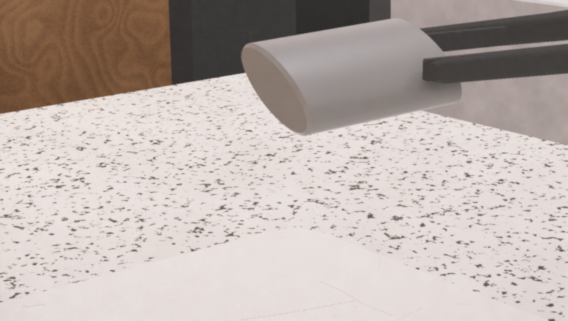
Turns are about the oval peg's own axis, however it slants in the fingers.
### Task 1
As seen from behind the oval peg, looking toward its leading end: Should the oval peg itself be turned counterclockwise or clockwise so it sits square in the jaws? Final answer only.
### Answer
Clockwise

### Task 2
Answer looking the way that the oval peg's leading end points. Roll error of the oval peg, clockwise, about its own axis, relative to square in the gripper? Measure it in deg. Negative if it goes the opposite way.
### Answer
-23

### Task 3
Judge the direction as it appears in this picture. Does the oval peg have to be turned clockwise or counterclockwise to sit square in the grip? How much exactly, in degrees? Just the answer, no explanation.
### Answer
Counterclockwise, 23°

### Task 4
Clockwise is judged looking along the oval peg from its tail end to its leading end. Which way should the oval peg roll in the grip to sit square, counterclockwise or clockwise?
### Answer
Clockwise
